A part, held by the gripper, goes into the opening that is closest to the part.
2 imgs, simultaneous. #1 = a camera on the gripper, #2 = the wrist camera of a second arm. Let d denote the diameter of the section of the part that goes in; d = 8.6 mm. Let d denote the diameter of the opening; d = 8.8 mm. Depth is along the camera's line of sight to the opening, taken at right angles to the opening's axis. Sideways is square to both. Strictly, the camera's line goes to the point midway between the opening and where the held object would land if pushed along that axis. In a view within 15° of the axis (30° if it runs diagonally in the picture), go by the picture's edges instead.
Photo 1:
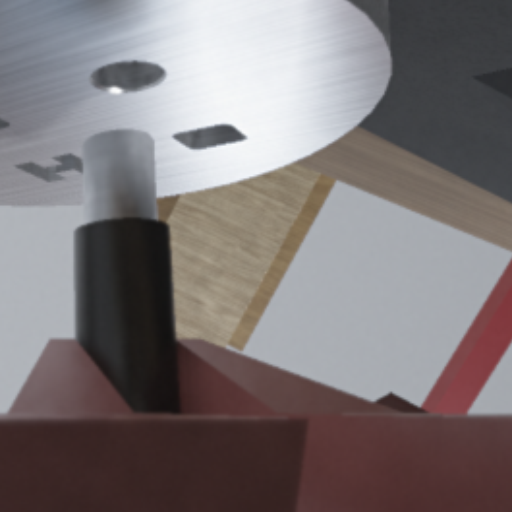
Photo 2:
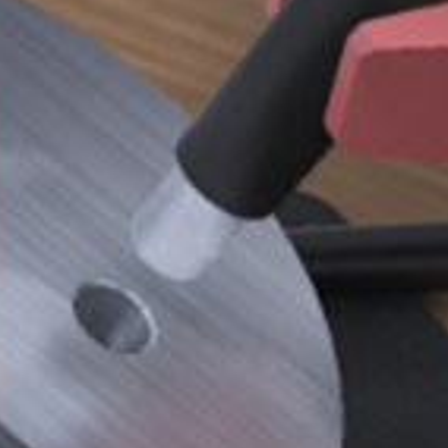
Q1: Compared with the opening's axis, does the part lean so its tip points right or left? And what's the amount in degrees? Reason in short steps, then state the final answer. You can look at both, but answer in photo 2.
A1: Tip at [166, 247]
30 mm back along its center line: [342, 35]
If it were straight, that would be at [330, 27]
The difference has a component of 14.2 px right
At about 11.5 px/mm, that's 14.2 / 11.5 = 1.2 mm
Its tail end leans asin(1.2 / 30) = 2° that way, so its tip points left
Final answer: 2° left
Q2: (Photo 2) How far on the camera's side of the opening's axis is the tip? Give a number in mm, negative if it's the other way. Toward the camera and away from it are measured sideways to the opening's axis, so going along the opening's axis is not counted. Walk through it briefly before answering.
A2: Photo 2: tip at [166, 247], opening at [114, 316]
Photo 1: tip at [117, 141], opening at [127, 77]
Let g be the gap along the axis, d the offset away from photo 2's camera, and s the offset to the right in photo 2
s ≈ 0.1 mm
In photo 2 it looks 8.5 mm out along the axis: 0.77 g + 0.63 d = 8.5
In photo 1 it looks 7.5 mm out along the axis: 0.92 g - 0.34 d - 0.21 s = 7.5
Solving: g = 9.1 mm, d = 2.4 mm
Final answer: -2.4
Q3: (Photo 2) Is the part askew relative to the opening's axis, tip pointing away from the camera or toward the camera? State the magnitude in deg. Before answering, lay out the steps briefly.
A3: If it were straight, the part would be seen about 54° from end-on
It's seen about 54° from end-on
Its tail end leans 54 - 54 = 0°
Final answer: 0°
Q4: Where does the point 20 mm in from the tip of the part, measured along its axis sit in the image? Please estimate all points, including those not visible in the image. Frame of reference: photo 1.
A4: [123, 303]
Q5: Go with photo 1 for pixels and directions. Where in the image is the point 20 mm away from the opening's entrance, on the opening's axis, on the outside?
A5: [127, 233]
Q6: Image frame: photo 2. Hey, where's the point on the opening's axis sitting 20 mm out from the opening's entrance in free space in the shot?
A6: [213, 183]
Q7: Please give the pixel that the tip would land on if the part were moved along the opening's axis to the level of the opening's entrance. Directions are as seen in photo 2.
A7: [123, 304]
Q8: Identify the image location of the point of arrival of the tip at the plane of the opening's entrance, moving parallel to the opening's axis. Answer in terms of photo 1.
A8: [117, 71]
